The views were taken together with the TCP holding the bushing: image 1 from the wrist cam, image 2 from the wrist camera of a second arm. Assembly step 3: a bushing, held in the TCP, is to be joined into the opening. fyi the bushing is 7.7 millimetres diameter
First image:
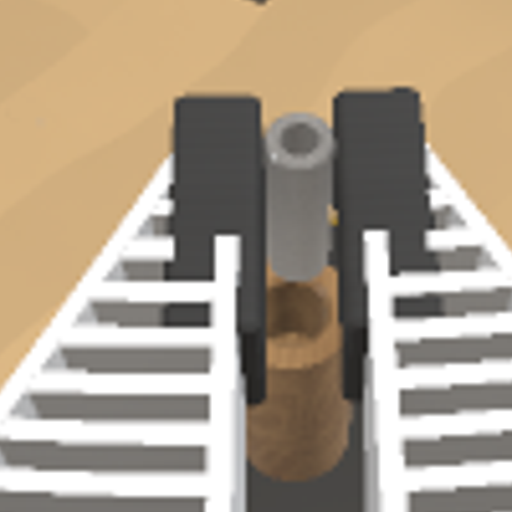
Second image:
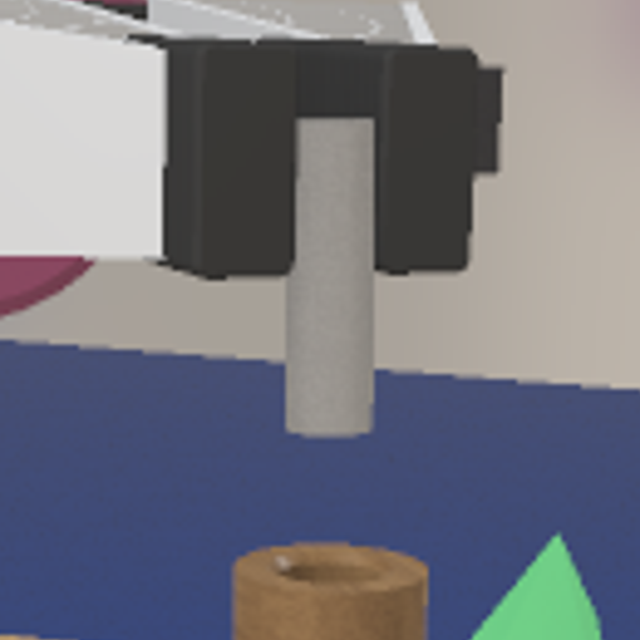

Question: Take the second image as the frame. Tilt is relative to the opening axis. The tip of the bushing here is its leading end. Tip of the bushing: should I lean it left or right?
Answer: Left.
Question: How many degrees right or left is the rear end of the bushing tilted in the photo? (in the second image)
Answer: 2° left.
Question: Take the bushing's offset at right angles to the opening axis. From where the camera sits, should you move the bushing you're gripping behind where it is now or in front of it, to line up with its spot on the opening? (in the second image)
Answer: Behind
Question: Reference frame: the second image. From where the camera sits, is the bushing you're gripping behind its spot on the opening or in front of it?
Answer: In front
